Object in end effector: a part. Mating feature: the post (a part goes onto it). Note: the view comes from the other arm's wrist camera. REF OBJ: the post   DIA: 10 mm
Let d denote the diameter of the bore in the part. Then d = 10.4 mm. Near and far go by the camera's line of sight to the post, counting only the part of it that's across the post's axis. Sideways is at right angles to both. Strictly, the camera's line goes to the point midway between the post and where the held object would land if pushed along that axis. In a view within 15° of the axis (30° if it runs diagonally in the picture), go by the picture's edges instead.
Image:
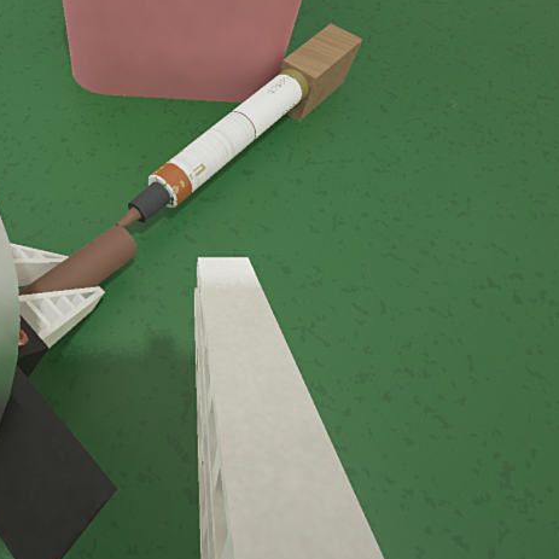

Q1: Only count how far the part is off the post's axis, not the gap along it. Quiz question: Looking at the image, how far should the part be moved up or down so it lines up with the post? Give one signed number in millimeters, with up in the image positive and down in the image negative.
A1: +5.0 mm
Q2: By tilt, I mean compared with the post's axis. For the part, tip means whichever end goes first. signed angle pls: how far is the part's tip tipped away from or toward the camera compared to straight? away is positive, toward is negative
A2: +8.0°
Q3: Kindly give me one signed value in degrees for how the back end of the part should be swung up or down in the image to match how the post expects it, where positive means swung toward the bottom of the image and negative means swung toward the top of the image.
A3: +3.5°
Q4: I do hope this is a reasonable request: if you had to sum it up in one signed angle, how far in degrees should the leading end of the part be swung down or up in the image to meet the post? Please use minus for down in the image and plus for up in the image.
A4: +3.5°
